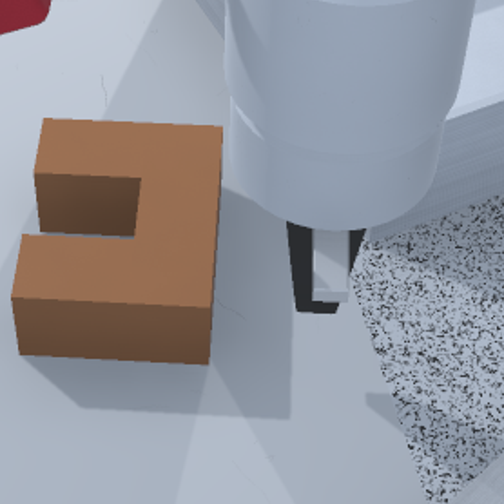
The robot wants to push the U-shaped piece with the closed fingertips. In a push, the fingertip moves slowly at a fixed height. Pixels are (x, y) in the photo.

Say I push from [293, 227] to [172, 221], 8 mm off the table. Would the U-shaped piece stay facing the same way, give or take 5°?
No
